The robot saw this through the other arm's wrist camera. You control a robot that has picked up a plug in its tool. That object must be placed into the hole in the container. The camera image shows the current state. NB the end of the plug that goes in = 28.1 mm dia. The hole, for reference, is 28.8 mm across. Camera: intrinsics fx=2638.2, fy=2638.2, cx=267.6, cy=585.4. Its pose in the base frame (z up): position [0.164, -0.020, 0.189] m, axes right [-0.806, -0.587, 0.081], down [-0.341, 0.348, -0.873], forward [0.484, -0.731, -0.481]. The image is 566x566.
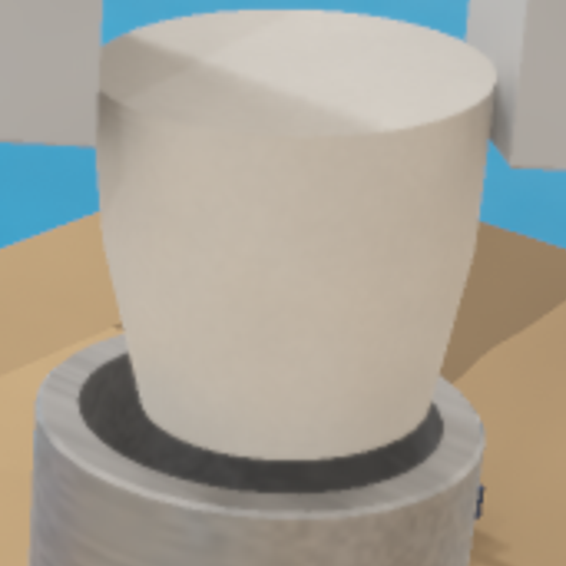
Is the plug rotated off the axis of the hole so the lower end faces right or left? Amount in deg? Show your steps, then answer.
Lower end at (285, 396)
20 mm back along its center line: (290, 151)
If it were straight, that would be at (307, 152)
The difference has a component of 17.0 px left
At about 13.47 px/mm, that's 17.0 / 13.47 = 1.3 mm
Its top leans asin(1.3 / 20) = 4° that way, so its lower end points right
So: Right, 4°

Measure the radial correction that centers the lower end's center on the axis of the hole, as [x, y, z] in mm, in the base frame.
[2.0, 0.2, 0.0]

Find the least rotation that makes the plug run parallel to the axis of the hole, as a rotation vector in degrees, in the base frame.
[2, -3, 0]

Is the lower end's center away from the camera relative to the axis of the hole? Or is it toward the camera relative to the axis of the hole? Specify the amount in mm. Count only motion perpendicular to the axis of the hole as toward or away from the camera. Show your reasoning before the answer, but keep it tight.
Lower end at (285, 396), hole at (261, 410)
Gap along the axis ≈ 1.8 mm
Pushed straight in, it lands at (283, 417)
Its miss has a component of 4.8 px toward the camera
Scale that way ≈ 5.4 px/mm
Offset = 4.8 / 5.4 = 0.9 mm
So: Toward, 0.9 mm

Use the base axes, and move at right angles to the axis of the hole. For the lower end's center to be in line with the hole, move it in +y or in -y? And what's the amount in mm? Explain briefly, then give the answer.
Move right ≈ -1.8 mm, along [-0.83, -0.56, 0.00]
Move away from the camera ≈ 0.9 mm, along [0.56, -0.83, 0.00]
y: -1.8 × -0.56 + 0.9 × -0.83 = 0.3 mm
So: +y, 0.3 mm

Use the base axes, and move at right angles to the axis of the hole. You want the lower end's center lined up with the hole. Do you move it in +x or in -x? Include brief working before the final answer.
Move right ≈ -1.8 mm, along [-0.83, -0.56, 0.00]
Move away from the camera ≈ 0.9 mm, along [0.56, -0.83, 0.00]
x: -1.8 × -0.83 + 0.9 × 0.56 = 2.0 mm
So: +x

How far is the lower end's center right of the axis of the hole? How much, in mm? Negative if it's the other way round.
1.8

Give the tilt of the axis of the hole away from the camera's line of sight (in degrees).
65°

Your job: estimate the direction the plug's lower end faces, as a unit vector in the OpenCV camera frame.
[-0.02, 0.88, 0.48]

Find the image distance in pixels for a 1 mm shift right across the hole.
12.7

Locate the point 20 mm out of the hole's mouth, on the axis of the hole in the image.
(282, 168)

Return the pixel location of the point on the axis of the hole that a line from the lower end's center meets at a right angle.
(263, 389)
